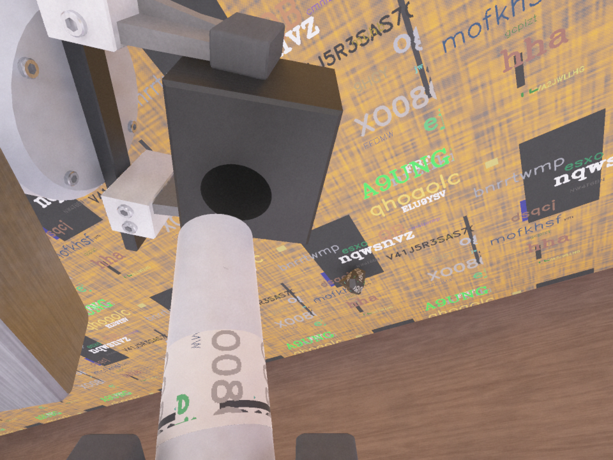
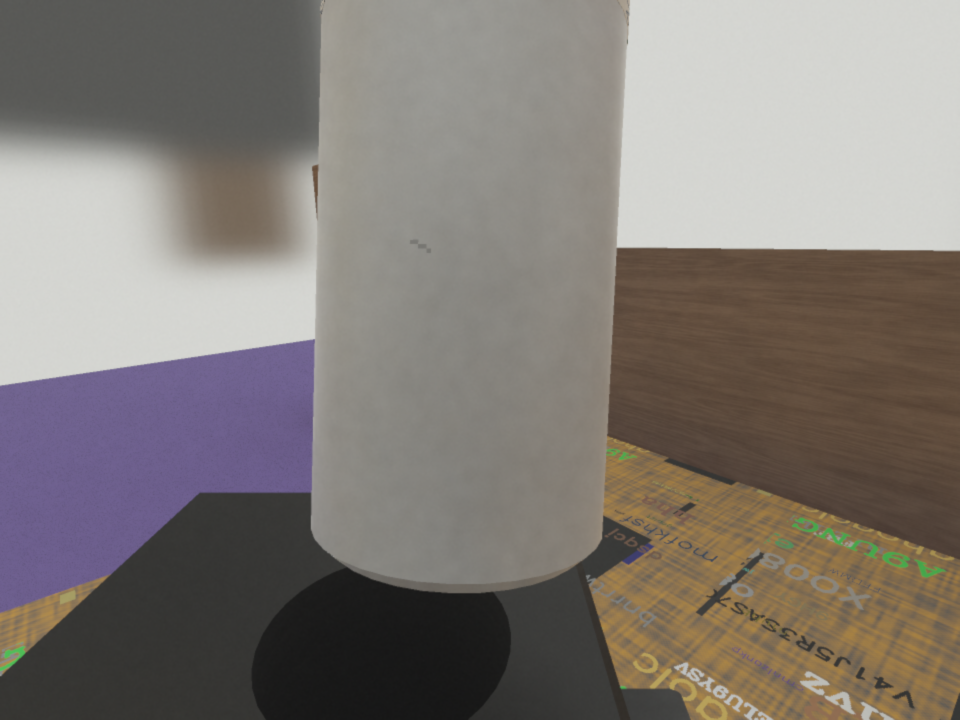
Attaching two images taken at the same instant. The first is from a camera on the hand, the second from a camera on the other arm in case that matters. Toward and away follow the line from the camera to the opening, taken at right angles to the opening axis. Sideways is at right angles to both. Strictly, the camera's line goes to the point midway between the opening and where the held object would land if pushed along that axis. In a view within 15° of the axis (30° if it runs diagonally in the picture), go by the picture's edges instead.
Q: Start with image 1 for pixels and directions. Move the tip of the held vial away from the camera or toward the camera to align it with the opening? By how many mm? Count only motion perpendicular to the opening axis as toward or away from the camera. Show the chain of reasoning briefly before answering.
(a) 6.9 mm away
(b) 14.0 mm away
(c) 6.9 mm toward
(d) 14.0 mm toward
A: Image 1: tip at (216, 236), opening at (236, 194)
Image 2: tip at (458, 528), opening at (386, 634)
Let g be the gap along the axis, d the offset away from image 1's camera, and s the offset to the right in image 1
s ≈ -2.4 mm
In image 1 it looks 13.0 mm out along the axis: 0.63 g + 0.78 d + 0.02 s = 13.0
In image 2 it looks 5.9 mm out along the axis: 0.75 g - 0.26 d + 0.62 s = 5.9
Solving: g = 12.2 mm, d = 6.9 mm
Final answer: c
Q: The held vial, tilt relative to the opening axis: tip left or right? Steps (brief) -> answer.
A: Tip at (216, 236)
50 mm back along its center line: (216, 443)
If it were straight, that would be at (158, 445)
The difference has a component of 57.3 px right
At about 5.89 px/mm, that's 57.3 / 5.89 = 9.7 mm
Its back end leans asin(9.7 / 50) = 11° that way, so its tip points left
Final answer: left
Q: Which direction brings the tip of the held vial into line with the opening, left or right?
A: right
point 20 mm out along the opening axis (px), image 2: (374, 409)
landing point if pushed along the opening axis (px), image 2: (459, 669)
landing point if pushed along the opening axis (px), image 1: (224, 208)
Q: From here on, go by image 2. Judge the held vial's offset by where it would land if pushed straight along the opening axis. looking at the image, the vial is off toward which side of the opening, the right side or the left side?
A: the right side
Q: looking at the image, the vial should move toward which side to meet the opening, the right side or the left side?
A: the left side
